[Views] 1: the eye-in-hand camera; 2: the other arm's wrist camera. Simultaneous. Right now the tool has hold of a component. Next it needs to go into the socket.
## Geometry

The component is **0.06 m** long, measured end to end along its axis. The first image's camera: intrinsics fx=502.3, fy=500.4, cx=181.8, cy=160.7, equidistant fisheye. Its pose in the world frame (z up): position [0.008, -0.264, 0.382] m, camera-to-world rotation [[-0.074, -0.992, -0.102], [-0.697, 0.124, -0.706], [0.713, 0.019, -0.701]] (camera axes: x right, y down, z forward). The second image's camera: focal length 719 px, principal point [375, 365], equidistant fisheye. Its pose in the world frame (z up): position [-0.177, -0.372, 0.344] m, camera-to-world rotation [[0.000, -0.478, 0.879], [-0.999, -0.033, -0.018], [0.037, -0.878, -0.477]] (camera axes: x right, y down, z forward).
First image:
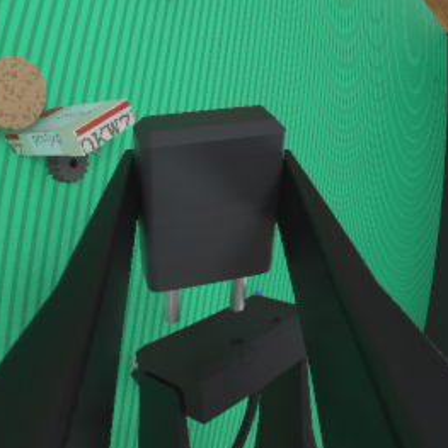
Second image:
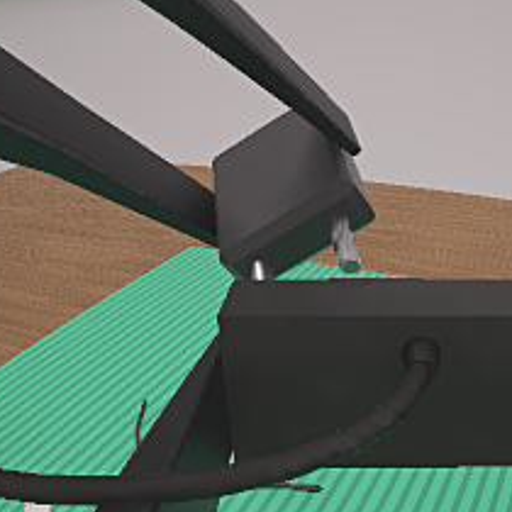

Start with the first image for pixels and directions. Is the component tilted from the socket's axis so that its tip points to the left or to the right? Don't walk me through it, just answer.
Left
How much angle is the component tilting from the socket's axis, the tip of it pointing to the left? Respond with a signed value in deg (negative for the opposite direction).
5
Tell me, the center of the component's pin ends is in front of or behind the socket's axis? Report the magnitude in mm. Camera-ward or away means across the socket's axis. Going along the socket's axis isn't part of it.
In front, 13.3 mm
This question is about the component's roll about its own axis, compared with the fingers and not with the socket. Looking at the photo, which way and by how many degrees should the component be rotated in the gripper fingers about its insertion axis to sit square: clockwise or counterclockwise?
clockwise, 15°
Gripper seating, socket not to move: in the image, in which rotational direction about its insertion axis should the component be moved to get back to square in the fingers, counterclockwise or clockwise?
Clockwise
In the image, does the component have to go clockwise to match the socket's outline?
No.
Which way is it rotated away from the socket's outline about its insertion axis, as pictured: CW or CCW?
CW
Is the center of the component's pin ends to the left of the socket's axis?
Yes
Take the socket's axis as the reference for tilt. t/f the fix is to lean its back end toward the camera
false
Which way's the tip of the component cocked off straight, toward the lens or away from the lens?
Away
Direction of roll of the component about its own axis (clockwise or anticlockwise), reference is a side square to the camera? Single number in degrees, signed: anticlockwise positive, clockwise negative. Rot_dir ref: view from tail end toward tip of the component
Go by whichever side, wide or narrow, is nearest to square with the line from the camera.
17
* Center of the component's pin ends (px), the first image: [204, 313]
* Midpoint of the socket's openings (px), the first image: [255, 330]
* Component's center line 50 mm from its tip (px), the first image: [208, 157]
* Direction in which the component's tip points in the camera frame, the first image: [0.01, 0.88, 0.47]
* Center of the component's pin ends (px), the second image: [308, 291]
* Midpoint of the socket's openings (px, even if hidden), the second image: [415, 308]
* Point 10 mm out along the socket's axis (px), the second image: [413, 286]
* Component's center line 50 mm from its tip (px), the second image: [279, 160]
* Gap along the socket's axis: 12.6 mm
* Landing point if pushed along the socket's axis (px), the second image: [302, 319]
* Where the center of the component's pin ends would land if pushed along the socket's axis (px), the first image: [206, 351]
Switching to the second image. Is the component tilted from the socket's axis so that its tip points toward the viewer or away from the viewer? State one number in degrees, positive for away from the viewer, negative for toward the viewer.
18
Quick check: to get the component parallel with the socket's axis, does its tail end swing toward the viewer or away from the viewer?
Away
